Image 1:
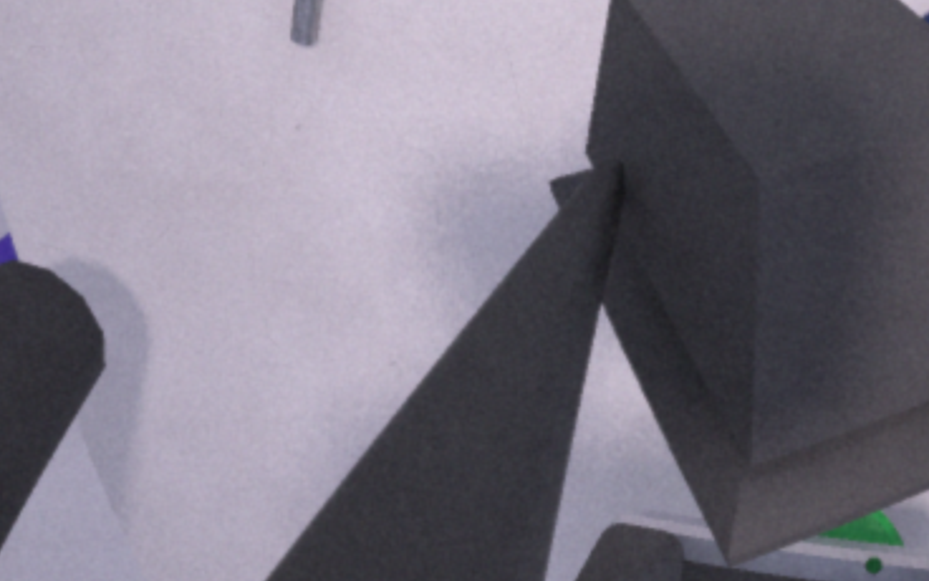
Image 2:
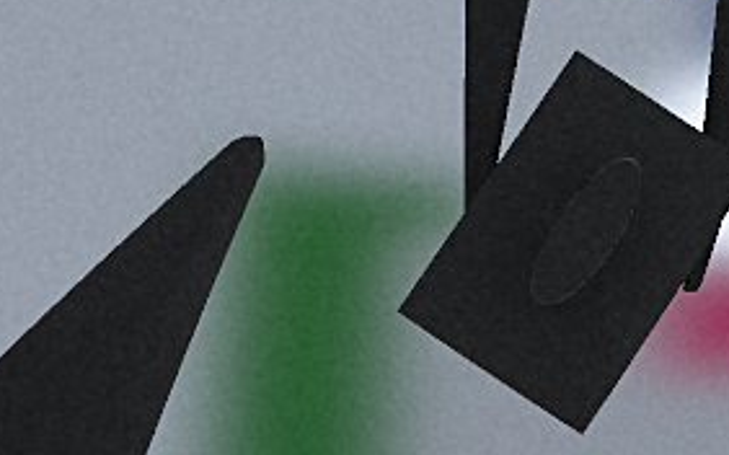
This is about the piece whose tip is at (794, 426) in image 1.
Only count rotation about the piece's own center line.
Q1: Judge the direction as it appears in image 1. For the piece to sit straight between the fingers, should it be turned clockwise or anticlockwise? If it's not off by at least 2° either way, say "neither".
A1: clockwise
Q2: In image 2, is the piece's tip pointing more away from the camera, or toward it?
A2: toward
